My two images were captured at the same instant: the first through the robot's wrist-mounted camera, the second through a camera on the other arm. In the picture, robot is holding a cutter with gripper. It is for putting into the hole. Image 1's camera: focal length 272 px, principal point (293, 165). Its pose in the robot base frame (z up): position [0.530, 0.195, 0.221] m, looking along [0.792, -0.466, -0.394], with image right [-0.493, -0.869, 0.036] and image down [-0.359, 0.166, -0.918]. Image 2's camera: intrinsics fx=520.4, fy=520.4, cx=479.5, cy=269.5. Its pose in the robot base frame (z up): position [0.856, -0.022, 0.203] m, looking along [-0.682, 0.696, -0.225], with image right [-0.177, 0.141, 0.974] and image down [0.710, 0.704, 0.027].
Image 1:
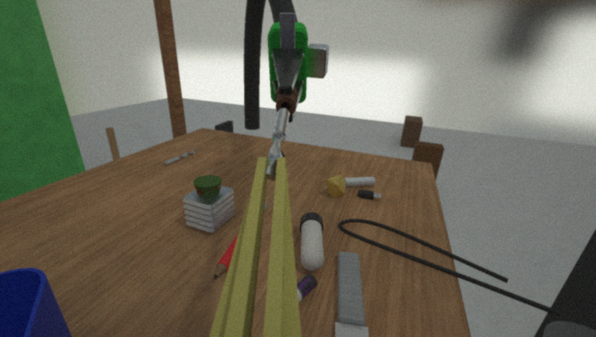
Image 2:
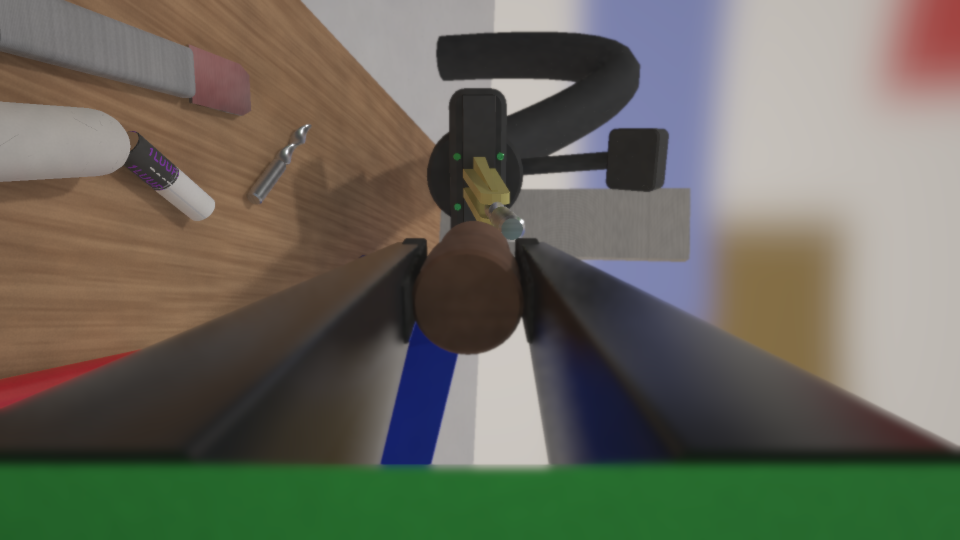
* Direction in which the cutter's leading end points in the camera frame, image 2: [0.06, 0.21, -0.98]
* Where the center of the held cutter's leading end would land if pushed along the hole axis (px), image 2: (516, 258)
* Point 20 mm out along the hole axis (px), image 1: (285, 115)
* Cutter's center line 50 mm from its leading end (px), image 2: (498, 213)
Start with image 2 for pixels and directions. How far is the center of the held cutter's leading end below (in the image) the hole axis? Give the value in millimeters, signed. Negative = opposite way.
0.5
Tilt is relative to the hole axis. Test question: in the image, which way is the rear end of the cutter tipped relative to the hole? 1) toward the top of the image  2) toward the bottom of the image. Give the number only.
2
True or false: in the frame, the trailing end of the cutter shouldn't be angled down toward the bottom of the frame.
True
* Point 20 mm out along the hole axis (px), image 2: (476, 239)
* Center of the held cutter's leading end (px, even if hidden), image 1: (283, 112)
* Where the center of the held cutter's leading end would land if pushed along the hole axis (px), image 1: (285, 95)
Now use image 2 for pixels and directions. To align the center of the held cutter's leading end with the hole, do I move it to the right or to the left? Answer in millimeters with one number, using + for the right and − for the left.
-11.4
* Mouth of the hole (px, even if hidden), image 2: (474, 256)
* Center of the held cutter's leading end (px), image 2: (512, 229)
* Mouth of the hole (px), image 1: (285, 107)
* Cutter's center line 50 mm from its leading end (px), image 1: (276, 149)
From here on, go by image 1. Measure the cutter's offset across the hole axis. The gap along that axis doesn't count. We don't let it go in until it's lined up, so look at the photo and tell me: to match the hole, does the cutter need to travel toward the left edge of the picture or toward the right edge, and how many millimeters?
Toward the right edge, 1.4 mm
